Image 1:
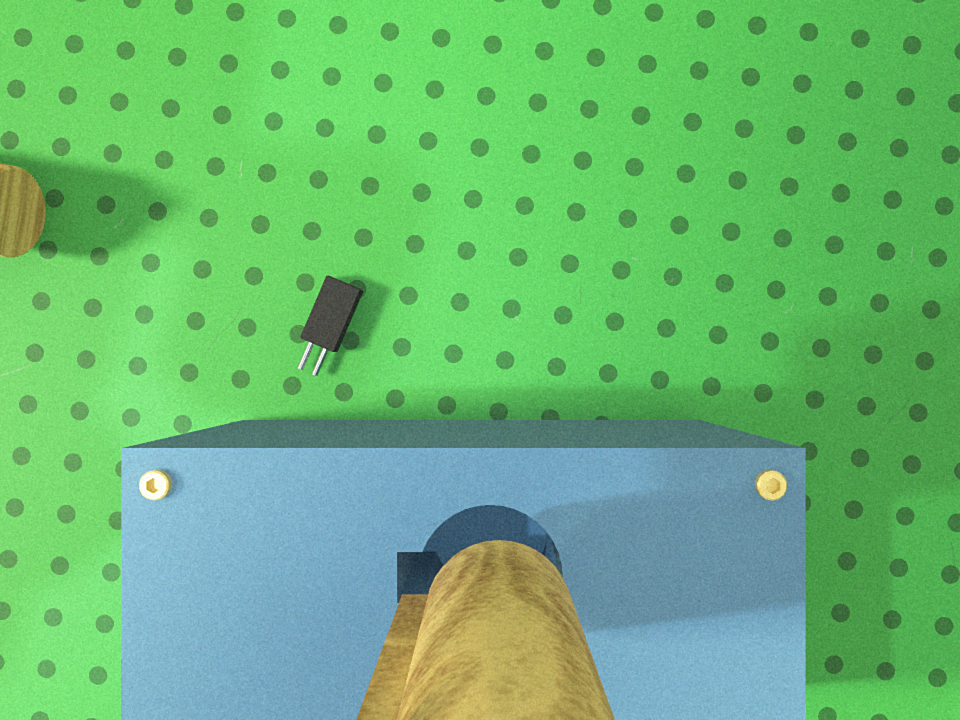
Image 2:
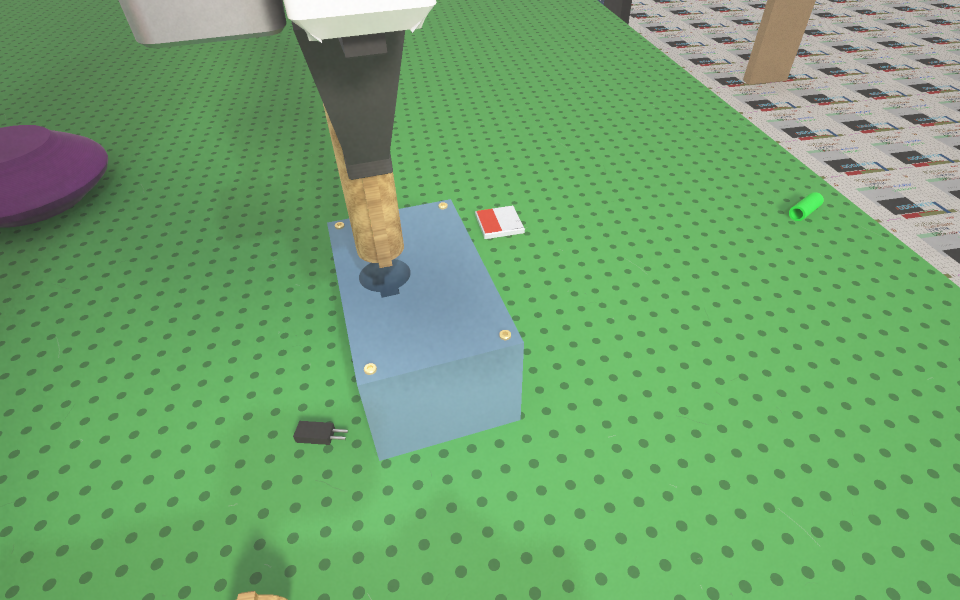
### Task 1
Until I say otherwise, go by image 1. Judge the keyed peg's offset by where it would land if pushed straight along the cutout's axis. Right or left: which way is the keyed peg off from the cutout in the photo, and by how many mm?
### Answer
Right, 1.1 mm
